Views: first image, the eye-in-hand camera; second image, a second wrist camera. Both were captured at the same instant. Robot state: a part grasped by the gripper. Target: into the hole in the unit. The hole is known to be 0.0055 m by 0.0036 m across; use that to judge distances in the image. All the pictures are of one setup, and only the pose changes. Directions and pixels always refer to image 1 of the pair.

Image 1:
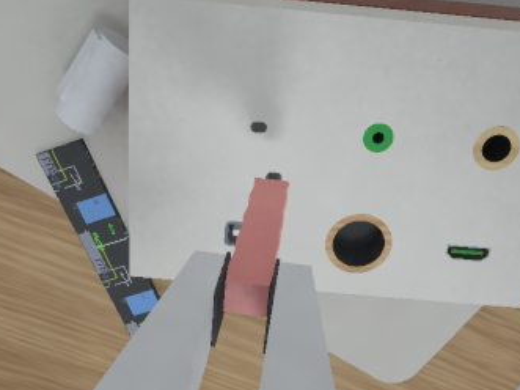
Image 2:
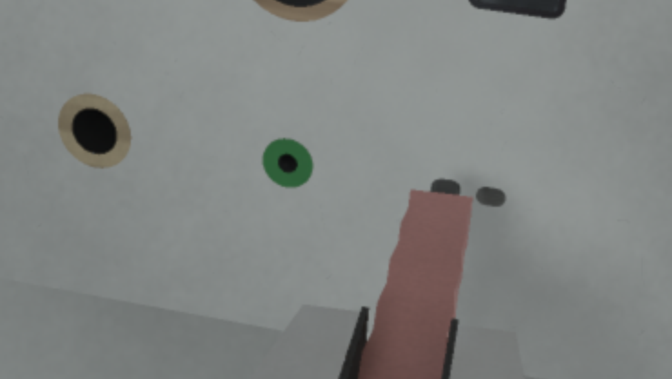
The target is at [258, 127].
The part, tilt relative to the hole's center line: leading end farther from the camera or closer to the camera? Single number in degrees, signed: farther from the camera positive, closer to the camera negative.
0
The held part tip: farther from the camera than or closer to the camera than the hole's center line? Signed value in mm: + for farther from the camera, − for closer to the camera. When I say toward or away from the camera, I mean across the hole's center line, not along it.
9
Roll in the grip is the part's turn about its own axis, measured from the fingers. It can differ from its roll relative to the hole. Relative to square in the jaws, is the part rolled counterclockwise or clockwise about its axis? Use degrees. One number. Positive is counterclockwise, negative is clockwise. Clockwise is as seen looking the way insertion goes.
0
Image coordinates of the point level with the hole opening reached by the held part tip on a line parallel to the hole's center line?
[273, 154]

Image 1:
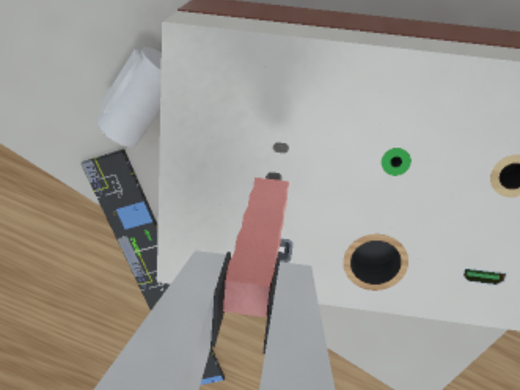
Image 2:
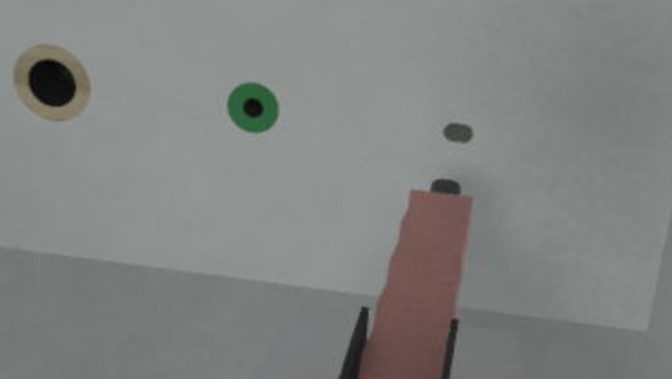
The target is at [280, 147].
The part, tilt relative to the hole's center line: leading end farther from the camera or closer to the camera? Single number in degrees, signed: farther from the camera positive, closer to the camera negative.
0
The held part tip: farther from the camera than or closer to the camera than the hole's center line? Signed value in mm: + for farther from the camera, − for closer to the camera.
0
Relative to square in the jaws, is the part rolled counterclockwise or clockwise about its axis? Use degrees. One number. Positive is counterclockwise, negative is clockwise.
0
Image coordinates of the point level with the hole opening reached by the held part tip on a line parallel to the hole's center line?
[280, 147]

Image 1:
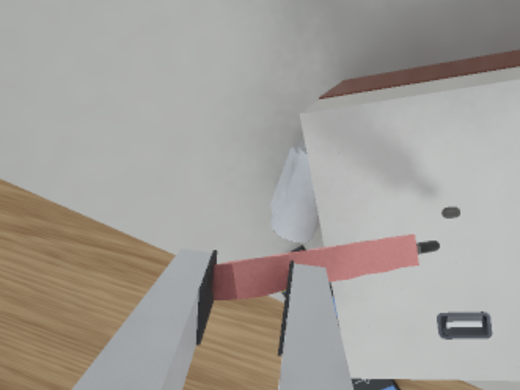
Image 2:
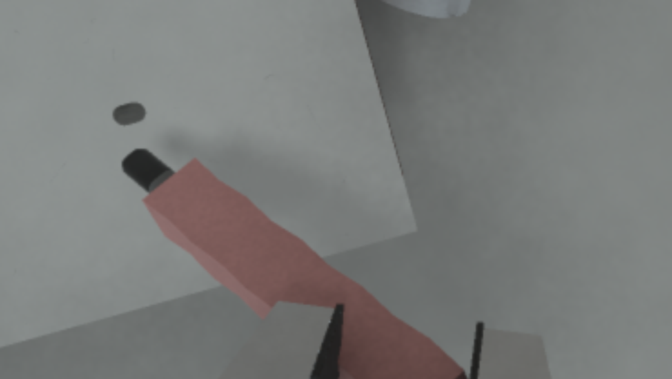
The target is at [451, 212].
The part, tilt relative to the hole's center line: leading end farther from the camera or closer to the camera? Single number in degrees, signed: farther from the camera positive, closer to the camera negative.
5
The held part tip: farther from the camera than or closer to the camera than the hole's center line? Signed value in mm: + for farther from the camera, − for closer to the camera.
2
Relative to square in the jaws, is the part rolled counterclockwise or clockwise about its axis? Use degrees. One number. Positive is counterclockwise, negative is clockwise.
24
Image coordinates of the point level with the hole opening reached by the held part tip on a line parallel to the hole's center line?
[442, 217]

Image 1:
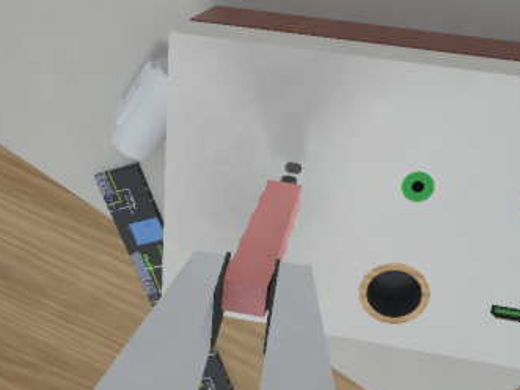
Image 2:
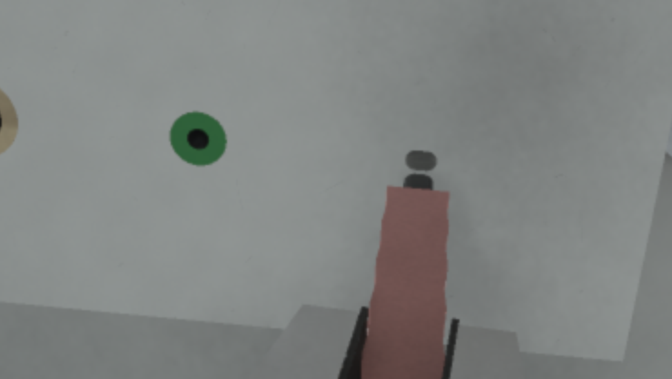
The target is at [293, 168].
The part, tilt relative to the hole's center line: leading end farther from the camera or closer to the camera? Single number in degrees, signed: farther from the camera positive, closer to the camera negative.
0
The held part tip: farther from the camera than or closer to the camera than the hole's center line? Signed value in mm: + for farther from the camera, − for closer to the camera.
0
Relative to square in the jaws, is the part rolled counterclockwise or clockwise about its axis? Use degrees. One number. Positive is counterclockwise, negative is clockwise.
0
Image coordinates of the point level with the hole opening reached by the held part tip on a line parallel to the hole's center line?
[293, 168]

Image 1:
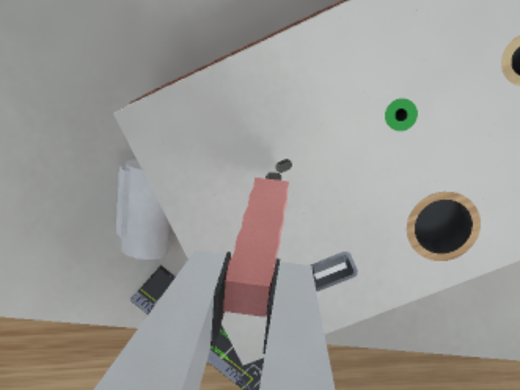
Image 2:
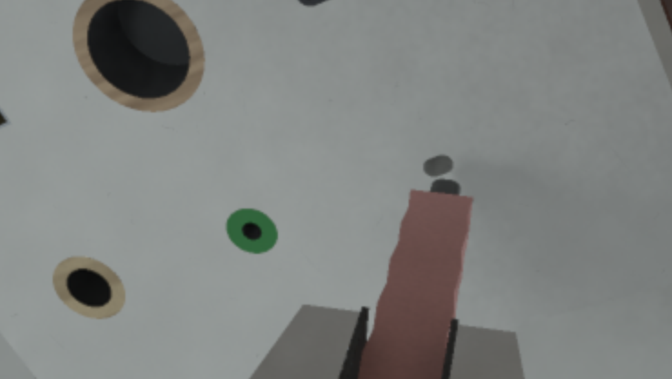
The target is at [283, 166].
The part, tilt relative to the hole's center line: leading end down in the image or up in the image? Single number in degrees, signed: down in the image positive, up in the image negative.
-8
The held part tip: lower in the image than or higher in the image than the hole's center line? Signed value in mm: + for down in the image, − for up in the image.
1
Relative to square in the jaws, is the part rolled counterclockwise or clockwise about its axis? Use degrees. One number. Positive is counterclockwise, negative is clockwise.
0
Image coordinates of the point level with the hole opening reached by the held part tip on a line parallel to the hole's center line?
[274, 169]

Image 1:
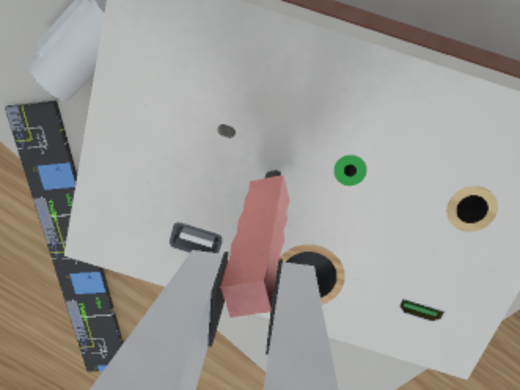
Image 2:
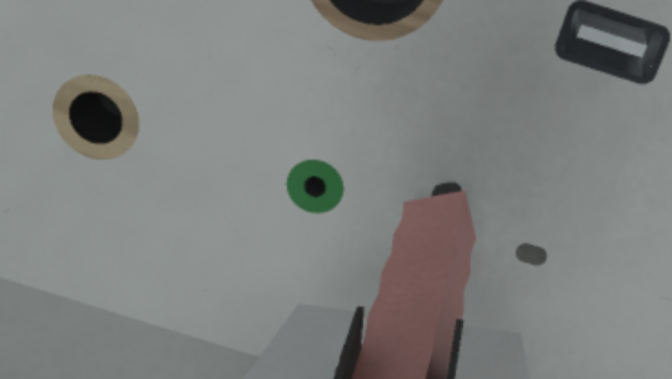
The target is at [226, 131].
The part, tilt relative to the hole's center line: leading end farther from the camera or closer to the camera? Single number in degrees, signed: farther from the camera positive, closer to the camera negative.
0
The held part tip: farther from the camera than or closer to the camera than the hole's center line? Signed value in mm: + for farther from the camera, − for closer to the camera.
7
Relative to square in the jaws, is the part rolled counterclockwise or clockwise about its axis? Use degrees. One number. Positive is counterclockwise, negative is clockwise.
19
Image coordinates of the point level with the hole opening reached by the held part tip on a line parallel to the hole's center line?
[274, 171]
